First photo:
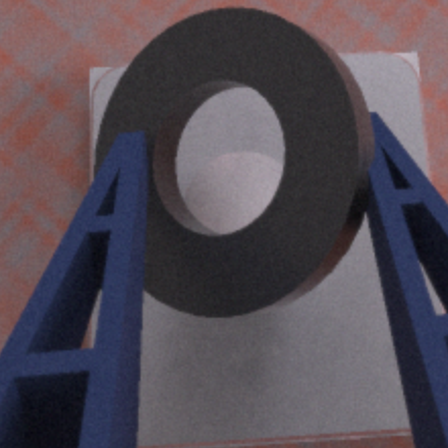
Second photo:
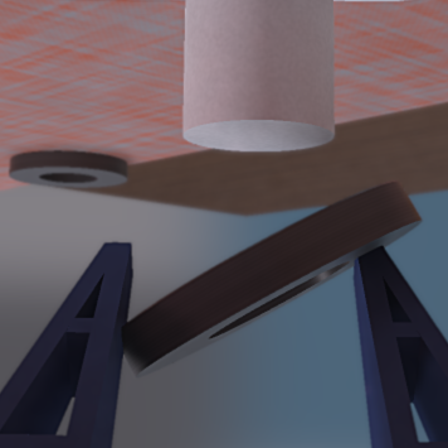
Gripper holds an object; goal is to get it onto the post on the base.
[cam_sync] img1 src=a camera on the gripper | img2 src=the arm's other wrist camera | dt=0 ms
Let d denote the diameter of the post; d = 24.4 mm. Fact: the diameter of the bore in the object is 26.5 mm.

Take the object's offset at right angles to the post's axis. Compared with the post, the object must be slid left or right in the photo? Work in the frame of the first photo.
Right

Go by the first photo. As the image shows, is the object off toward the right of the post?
No
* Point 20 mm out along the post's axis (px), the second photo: [257, 260]
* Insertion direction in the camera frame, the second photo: [0.02, -0.98, 0.18]
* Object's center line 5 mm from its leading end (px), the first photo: [223, 157]
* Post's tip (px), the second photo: [258, 136]

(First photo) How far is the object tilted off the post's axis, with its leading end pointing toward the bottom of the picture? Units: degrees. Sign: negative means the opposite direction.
-3

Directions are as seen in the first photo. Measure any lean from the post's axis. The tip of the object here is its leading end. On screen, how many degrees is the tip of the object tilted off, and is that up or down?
3°, up

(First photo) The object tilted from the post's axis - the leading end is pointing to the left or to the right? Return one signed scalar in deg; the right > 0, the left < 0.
29

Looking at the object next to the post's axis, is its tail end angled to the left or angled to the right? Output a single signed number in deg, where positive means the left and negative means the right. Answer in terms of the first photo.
29

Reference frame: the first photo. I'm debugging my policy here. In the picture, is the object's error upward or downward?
Upward
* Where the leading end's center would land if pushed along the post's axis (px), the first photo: [239, 175]
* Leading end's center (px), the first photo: [237, 160]
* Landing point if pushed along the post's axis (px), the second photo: [258, 146]
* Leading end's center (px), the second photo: [257, 260]
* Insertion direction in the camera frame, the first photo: [-0.03, 0.31, 0.95]
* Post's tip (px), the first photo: [243, 213]
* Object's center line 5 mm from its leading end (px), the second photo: [272, 287]
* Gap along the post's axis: 19 mm
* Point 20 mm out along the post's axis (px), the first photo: [241, 201]

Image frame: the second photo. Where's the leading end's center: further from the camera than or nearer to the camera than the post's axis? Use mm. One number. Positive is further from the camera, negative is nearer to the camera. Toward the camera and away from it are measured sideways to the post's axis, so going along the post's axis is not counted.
7

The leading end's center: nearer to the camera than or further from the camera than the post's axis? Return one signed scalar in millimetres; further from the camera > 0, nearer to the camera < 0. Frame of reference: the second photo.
7
